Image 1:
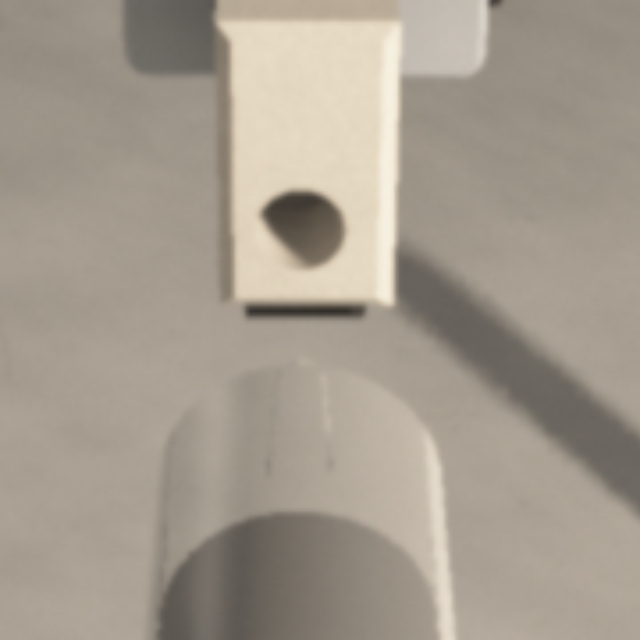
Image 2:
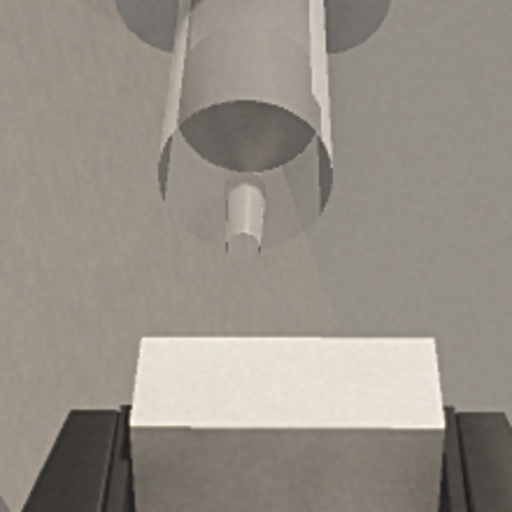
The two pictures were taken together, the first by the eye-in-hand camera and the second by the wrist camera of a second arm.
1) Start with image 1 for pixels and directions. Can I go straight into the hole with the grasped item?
Yes. It's lined up and straight, so slide it straight in.
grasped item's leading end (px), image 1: (300, 379)
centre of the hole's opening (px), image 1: (300, 230)
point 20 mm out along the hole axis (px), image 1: (300, 329)
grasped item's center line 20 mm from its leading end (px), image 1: (299, 506)
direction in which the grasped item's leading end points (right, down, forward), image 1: [-0.01, -0.55, 0.84]
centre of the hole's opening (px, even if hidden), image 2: (232, 397)
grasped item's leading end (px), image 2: (242, 247)
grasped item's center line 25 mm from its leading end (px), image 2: (246, 147)
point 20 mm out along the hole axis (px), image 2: (237, 291)
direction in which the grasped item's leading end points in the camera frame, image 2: [0.01, 0.58, -0.82]
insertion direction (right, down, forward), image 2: [0.01, 0.58, -0.82]
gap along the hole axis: 29.5 mm
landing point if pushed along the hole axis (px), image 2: (235, 397)
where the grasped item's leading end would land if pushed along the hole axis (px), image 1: (300, 227)
